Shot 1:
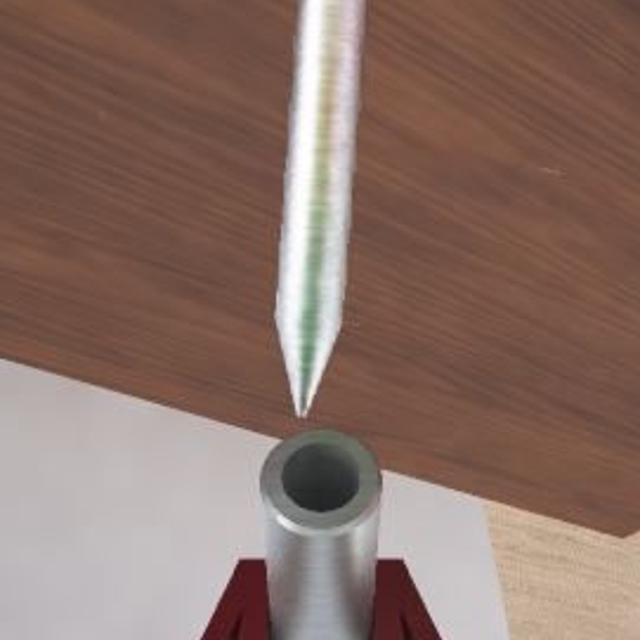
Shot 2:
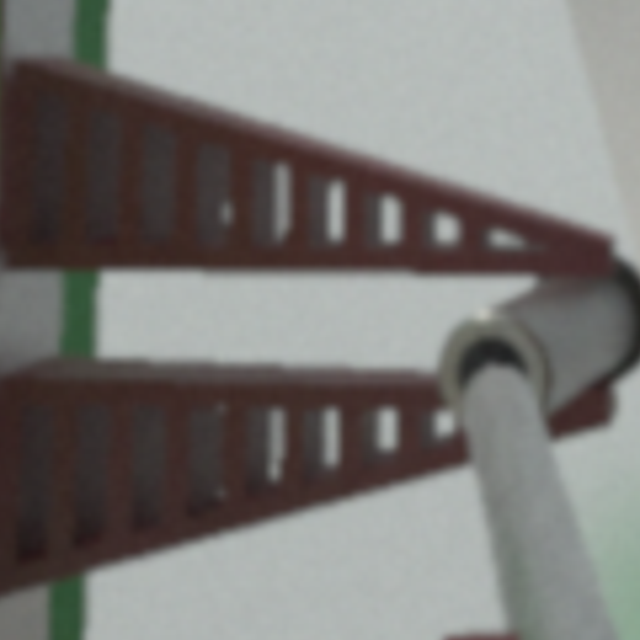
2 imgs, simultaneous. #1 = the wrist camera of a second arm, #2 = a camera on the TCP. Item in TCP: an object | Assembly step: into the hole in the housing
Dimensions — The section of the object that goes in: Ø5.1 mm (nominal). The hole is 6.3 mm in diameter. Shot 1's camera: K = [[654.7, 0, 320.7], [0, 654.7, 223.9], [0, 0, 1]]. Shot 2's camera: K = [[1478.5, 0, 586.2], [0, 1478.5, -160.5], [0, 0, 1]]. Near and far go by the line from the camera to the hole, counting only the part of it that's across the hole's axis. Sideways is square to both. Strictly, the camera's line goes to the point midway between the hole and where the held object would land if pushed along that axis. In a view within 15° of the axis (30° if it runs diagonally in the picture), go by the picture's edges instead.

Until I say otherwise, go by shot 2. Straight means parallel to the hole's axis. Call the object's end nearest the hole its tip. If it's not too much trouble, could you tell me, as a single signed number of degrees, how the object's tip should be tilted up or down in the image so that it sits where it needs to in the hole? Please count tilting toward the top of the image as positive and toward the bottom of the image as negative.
-16.9°
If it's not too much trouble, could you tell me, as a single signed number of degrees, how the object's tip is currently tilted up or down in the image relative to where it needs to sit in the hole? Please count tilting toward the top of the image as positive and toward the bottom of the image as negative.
+16.9°
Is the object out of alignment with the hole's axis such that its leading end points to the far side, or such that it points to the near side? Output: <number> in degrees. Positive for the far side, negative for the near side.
+21.0
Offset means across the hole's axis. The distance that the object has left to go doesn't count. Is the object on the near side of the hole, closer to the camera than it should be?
Yes
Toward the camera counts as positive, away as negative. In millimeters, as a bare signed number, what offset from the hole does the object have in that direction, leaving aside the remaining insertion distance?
2.3
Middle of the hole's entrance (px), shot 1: (321, 475)
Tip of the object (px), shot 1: (301, 415)
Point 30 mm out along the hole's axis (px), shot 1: (321, 126)
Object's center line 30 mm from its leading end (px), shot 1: (332, 11)
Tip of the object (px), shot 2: (489, 371)
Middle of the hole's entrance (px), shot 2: (492, 376)
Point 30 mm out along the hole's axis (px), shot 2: (308, 484)
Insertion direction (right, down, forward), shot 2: [0.31, 0.12, 0.94]
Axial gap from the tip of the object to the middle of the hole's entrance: 5.0 mm
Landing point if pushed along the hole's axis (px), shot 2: (513, 357)
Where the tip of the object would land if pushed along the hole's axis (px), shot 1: (302, 456)
